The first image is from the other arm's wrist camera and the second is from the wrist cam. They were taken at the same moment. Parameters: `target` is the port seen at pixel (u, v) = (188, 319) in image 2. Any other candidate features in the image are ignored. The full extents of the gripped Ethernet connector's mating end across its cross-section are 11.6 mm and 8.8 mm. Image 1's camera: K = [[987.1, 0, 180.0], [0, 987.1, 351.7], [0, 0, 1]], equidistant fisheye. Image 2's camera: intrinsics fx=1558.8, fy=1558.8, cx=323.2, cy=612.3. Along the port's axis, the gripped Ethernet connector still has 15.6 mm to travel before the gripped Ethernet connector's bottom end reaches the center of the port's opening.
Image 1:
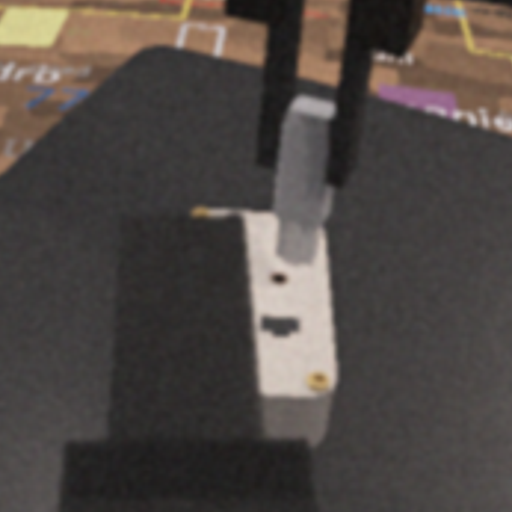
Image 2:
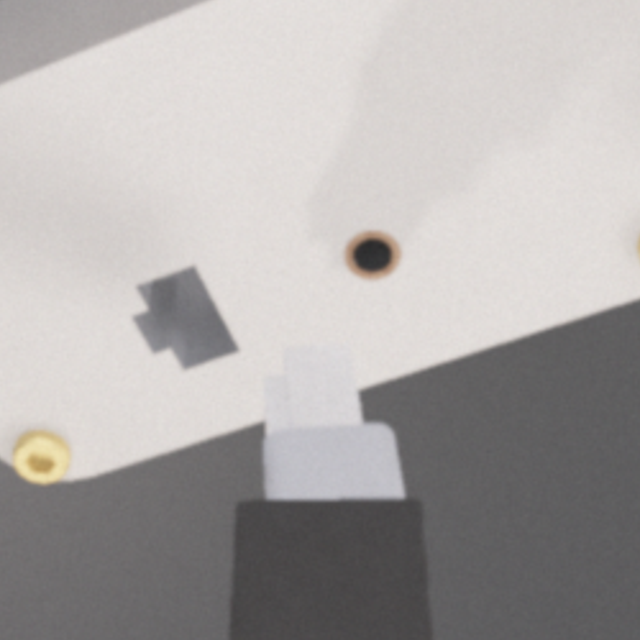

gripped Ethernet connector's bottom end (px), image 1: (296, 256)
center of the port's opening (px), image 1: (280, 324)
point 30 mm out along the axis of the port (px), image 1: (290, 246)
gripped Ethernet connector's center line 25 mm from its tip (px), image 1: (305, 185)
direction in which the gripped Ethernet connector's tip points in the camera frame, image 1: [-0.04, 0.76, 0.64]
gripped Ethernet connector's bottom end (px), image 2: (317, 391)
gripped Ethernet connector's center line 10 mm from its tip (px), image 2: (325, 451)
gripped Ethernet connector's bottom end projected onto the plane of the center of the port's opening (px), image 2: (317, 304)
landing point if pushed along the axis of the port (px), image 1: (290, 295)
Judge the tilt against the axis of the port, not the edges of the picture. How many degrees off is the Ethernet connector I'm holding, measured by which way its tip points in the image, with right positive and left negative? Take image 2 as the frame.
-4°
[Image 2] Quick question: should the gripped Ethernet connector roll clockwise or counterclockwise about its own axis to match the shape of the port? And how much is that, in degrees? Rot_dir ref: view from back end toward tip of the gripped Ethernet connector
21° counterclockwise
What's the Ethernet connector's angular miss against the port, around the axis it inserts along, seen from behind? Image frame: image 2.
21 degrees clockwise
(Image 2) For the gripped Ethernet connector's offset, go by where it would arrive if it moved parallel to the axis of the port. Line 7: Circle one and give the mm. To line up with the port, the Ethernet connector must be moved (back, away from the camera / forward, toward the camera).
Back, away from the camera, 2.8 mm
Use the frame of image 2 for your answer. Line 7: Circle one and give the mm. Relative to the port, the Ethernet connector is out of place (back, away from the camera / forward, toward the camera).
Forward, toward the camera, 2.8 mm
